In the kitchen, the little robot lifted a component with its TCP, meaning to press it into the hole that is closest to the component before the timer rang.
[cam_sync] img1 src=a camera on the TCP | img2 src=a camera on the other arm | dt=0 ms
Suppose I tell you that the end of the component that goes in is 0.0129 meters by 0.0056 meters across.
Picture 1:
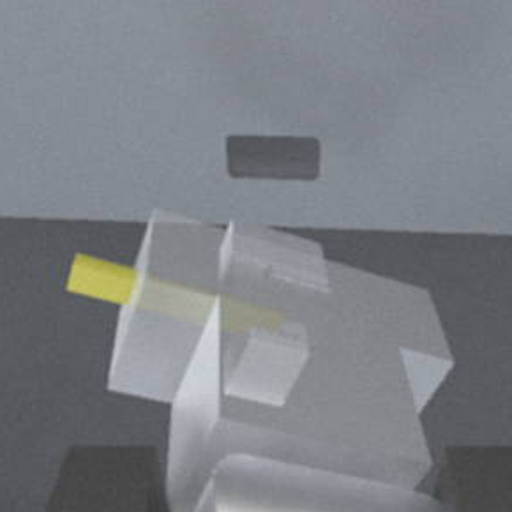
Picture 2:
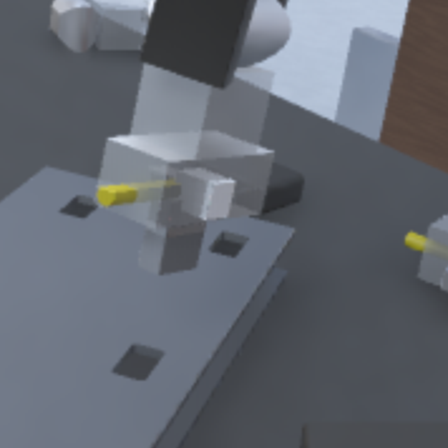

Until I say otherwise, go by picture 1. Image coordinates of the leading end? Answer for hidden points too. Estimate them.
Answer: (270, 246)
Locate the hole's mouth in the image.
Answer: (273, 158)
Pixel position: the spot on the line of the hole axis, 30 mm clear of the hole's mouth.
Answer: (251, 263)
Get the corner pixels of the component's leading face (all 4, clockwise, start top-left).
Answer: (234, 217), (319, 243), (304, 273), (221, 249)
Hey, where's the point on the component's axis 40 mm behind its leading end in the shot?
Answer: (292, 476)
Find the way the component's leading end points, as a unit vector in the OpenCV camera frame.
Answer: [-0.08, -0.64, 0.76]
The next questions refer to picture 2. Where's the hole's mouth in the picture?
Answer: (138, 361)
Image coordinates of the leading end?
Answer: (167, 267)
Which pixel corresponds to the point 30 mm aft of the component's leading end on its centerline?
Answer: (198, 124)
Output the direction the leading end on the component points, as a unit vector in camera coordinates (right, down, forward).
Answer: [-0.19, 0.94, 0.26]
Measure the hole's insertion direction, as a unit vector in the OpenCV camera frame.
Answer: [-0.13, 0.91, 0.39]
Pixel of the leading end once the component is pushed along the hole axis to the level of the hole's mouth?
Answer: (152, 361)
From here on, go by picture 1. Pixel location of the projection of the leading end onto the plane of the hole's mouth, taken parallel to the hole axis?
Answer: (283, 173)
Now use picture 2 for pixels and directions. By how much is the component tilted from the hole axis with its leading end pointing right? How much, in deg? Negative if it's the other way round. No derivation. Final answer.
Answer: -3
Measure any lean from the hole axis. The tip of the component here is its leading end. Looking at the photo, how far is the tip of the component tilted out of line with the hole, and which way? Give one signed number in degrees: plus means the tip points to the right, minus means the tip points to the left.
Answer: -3°
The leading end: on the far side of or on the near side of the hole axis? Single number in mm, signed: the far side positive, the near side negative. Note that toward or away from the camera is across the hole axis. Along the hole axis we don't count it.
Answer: +0.9
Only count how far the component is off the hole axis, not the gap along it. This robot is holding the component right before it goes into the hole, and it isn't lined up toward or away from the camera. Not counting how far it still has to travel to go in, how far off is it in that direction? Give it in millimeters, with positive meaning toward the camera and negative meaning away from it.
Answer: -0.9 mm
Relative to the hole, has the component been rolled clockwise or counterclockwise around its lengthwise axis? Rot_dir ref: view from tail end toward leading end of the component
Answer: clockwise
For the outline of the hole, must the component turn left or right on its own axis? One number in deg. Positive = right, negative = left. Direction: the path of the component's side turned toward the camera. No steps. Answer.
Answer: +22
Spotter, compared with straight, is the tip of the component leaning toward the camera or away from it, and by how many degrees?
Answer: Toward the camera, 8°
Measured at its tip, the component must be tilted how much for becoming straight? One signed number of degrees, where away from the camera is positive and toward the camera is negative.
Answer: +8°
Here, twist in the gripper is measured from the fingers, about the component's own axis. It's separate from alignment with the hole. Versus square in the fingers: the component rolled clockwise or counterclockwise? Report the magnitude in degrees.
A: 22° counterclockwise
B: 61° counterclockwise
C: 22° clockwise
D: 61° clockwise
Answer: C
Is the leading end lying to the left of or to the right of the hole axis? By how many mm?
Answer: right, 2.8 mm
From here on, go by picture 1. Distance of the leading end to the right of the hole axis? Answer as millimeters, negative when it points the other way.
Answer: +2.0
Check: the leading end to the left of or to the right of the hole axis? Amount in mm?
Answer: right, 2.0 mm
